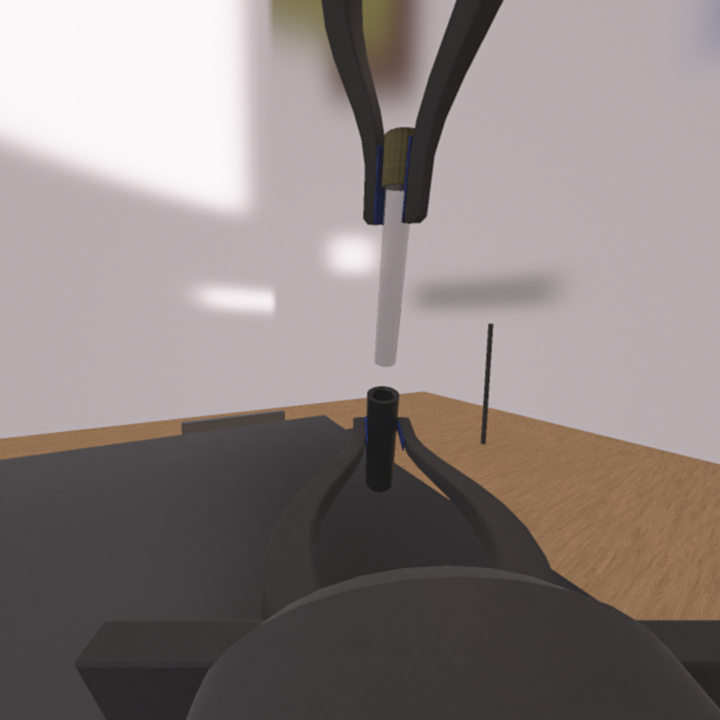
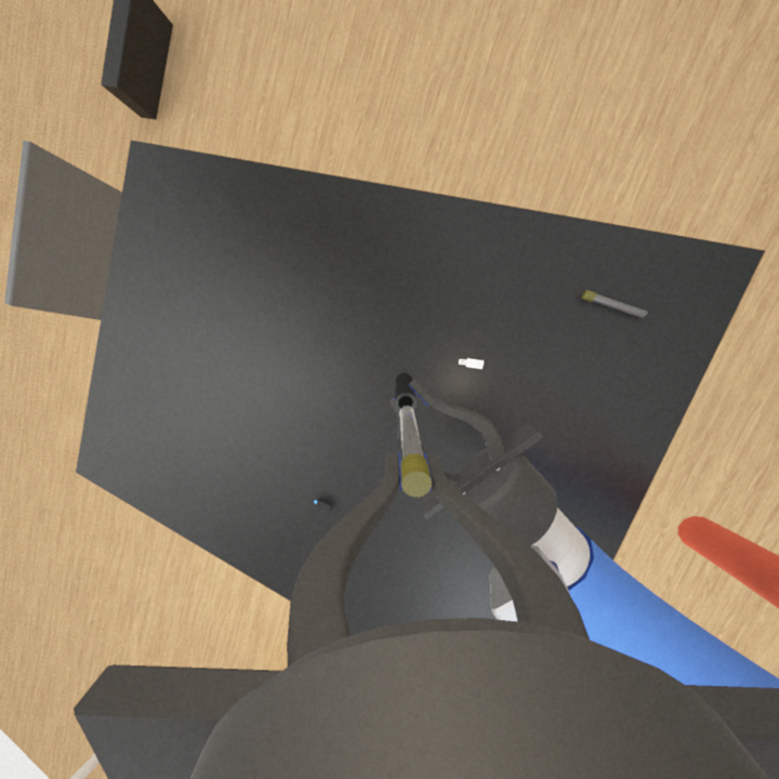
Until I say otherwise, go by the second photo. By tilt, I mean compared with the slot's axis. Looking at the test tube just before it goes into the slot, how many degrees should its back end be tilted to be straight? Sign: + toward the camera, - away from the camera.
-2°
